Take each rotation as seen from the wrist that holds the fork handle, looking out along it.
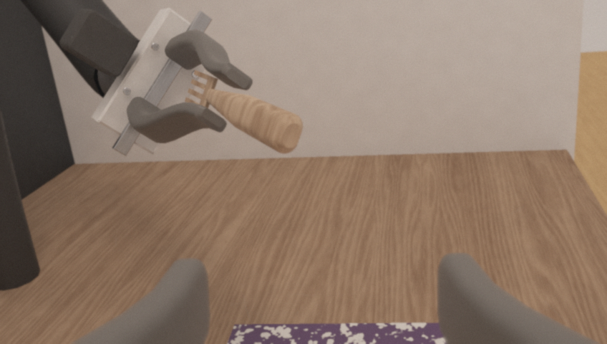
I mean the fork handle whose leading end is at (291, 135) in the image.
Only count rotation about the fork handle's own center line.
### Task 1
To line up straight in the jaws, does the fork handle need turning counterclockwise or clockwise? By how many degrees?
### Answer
counterclockwise, 15°
